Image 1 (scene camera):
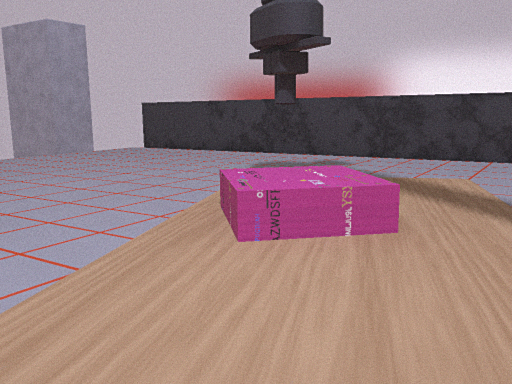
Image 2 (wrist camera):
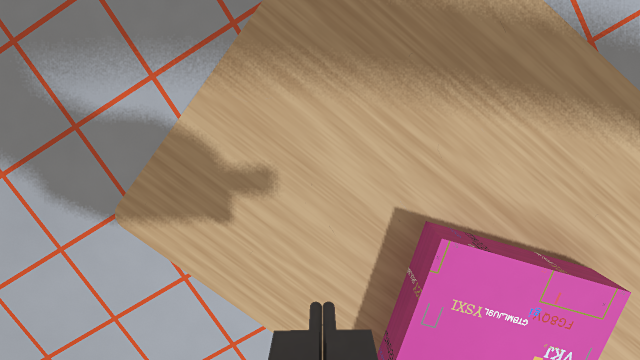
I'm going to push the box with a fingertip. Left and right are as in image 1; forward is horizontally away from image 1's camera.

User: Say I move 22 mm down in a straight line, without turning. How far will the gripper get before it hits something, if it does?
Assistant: All the way
